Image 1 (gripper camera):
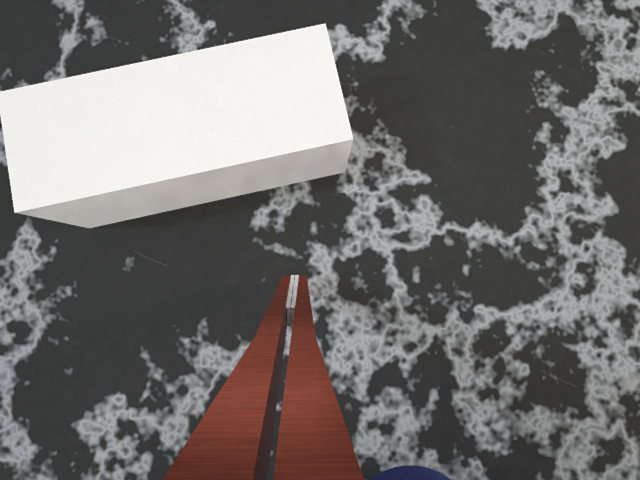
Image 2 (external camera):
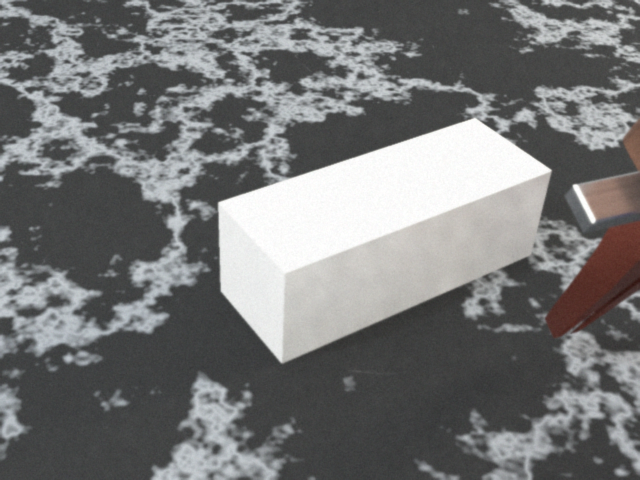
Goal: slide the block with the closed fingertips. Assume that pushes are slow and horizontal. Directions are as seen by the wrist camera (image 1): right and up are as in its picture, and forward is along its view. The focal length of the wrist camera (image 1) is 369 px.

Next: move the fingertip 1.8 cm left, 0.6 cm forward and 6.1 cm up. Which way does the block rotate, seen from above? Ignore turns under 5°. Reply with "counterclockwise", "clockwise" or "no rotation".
counterclockwise
